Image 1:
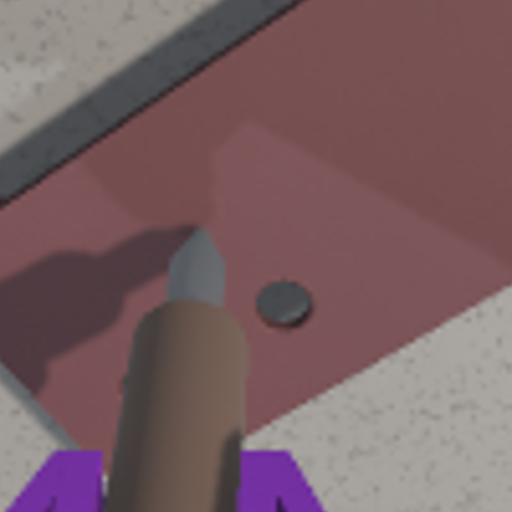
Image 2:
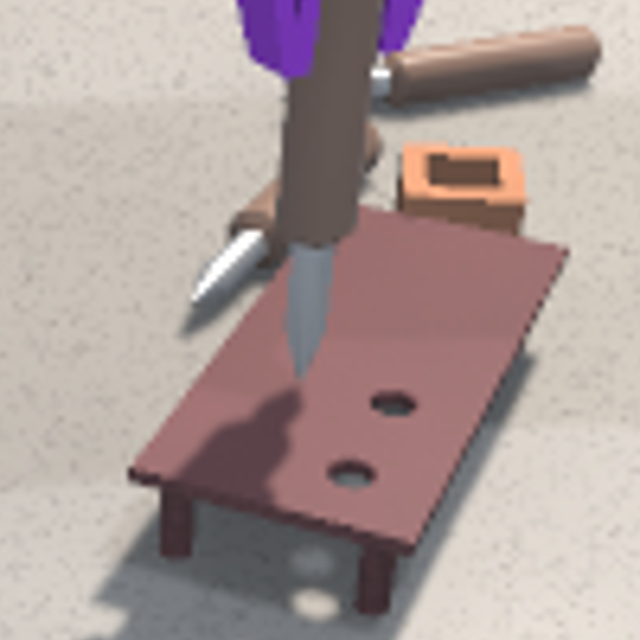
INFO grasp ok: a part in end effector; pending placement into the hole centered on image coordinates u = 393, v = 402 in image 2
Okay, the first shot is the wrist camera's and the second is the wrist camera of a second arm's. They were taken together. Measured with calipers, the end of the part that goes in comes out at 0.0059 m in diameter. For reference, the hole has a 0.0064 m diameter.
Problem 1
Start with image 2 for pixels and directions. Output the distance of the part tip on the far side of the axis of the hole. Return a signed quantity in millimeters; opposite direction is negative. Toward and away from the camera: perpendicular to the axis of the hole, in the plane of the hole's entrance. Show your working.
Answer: Image 2: tip at (300, 380), hole at (393, 402)
Image 1: tip at (201, 230), hole at (283, 307)
Let g be the gap along the axis, d the offset away from image 2's camera, and s the offset to the right in image 2
s ≈ -13.6 mm
In image 2 it looks 1.6 mm out along the axis: 0.85 g + 0.53 d + 0.02 s = 1.6
In image 1 it looks -8.7 mm out along the axis: 0.49 g - 0.63 d + 0.59 s = -8.7
Solving: g = 1.0 mm, d = 1.9 mm
So: 1.9

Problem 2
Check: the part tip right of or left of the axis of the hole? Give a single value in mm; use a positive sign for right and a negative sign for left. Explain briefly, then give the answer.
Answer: Tip at (300, 380), hole at (393, 402)
Gap along the axis ≈ 1.0 mm
Pushed straight in, it lands at (299, 386)
Its miss has a component of 95.0 px left
Scale that way ≈ 6.99 px/mm
Offset = 95.0 / 6.99 = 13.6 mm
So: -13.6
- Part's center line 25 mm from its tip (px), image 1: (189, 348)
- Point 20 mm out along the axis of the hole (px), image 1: (285, 404)
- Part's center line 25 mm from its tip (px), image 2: (315, 224)
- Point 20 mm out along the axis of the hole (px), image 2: (412, 279)
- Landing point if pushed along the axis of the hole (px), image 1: (201, 226)
